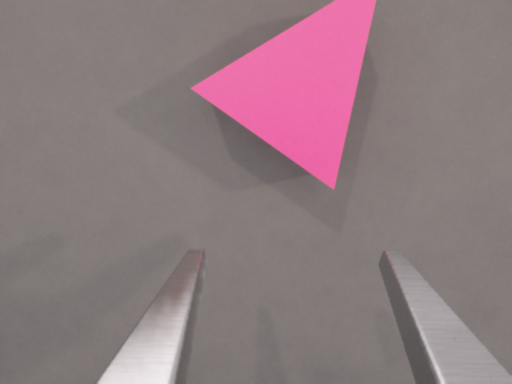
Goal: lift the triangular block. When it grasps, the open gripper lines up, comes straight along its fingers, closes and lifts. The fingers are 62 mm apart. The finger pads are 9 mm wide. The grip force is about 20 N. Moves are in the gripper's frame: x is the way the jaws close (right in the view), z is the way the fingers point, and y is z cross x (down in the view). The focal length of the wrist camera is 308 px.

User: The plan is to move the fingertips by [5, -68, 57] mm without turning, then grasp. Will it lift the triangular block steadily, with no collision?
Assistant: No.

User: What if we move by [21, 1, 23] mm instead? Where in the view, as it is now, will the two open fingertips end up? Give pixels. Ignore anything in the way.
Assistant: [264, 213] and [415, 214]

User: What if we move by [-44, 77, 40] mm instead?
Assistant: [159, 282] and [259, 283]

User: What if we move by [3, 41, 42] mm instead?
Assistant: [231, 241] and [345, 242]
